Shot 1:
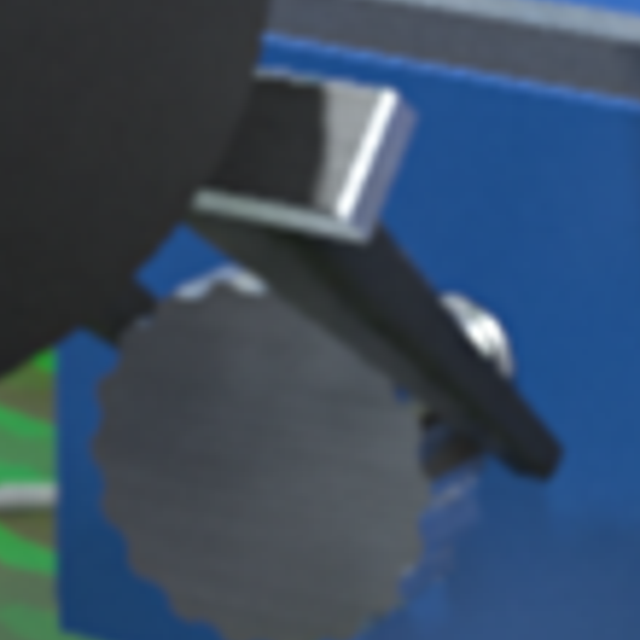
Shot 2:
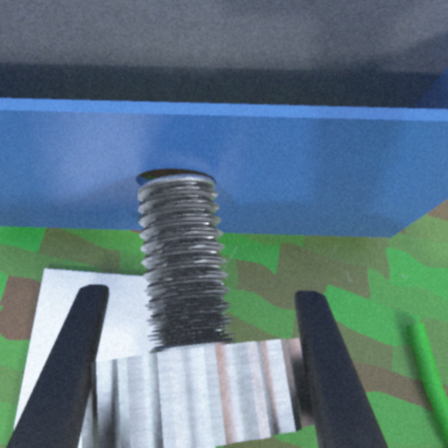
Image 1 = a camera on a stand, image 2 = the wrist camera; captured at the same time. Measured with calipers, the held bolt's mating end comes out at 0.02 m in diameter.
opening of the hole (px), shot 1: (453, 368)
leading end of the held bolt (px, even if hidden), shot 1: (449, 364)
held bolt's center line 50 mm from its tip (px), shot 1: (267, 464)
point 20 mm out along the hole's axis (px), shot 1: (367, 402)
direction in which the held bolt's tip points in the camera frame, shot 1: [0.39, -0.28, 0.88]
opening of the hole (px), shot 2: (175, 181)
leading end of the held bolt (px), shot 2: (176, 186)
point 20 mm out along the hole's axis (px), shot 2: (172, 264)
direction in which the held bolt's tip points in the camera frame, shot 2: [-0.11, -0.88, 0.45]
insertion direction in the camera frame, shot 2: [0.03, -0.89, 0.45]
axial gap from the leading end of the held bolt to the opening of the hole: 1 mm
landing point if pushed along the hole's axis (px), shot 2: (176, 180)
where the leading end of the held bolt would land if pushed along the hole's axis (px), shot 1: (455, 362)
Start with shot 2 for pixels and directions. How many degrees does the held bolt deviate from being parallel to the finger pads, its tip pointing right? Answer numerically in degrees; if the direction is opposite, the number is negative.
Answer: -8
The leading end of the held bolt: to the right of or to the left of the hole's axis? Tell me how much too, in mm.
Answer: 0 mm
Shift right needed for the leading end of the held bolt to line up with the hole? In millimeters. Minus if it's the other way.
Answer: 0
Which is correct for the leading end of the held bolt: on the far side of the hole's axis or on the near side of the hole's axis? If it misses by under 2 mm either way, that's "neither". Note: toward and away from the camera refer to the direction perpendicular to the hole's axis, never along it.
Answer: neither
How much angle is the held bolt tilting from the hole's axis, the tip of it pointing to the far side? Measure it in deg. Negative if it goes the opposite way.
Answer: 0
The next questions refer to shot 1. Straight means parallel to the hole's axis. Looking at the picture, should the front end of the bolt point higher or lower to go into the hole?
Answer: lower
